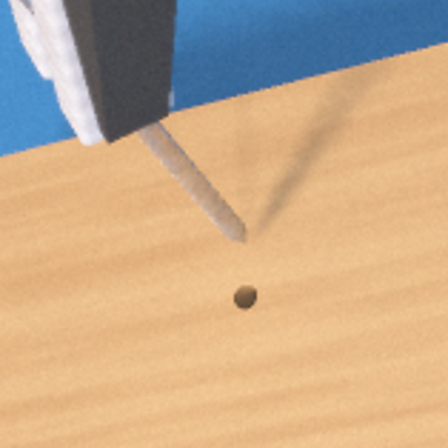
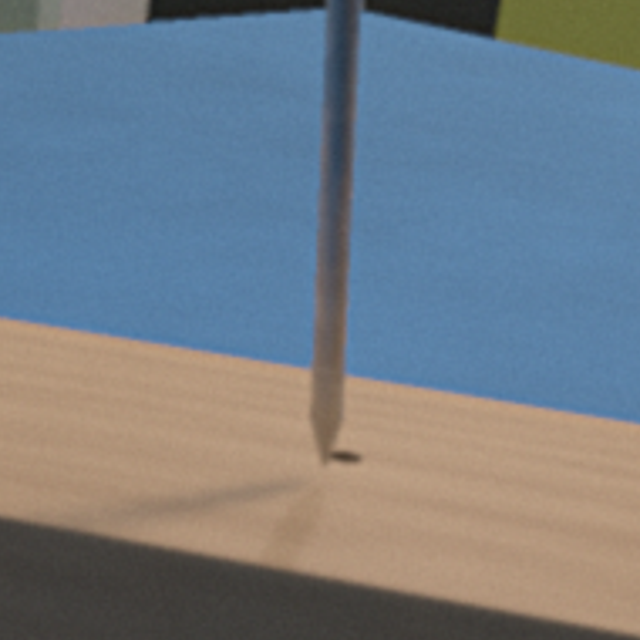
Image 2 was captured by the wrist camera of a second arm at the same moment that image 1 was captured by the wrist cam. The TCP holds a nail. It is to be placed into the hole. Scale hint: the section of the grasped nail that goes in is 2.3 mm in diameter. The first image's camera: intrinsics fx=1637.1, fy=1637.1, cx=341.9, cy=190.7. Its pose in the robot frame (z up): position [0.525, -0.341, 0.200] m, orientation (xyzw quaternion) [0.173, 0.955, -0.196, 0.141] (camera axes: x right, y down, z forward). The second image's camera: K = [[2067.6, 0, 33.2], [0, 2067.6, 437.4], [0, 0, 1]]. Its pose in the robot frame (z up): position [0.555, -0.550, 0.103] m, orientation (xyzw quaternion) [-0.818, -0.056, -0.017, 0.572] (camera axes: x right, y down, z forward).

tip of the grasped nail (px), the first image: (245, 242)
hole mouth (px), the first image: (245, 297)
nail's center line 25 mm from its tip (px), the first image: (161, 143)
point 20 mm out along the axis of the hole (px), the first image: (161, 238)
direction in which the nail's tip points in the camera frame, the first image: [0.25, 0.38, 0.89]
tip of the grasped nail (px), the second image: (324, 465)
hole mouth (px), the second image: (344, 456)
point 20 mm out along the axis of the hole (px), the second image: (385, 192)
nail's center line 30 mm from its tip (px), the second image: (342, 43)
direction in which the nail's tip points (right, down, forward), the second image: [0.01, 0.93, 0.36]
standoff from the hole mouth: 1.1 mm
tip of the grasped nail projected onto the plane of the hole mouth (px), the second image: (322, 479)
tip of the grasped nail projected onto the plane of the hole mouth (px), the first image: (249, 245)

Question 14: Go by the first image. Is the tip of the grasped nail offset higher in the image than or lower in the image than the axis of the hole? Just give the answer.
higher

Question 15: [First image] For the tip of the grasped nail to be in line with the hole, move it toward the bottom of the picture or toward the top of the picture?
down

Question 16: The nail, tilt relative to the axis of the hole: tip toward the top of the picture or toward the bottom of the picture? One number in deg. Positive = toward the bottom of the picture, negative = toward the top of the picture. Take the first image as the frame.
2.9

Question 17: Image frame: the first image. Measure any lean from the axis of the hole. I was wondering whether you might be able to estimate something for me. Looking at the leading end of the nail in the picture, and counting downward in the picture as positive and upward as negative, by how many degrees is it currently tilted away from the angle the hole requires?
+2.9°

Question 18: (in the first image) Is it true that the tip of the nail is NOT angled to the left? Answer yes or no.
no

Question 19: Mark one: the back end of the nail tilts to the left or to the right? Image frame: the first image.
right

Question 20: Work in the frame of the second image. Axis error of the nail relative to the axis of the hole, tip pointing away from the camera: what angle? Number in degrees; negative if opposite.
1.9

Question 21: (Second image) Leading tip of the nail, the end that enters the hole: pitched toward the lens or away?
Away
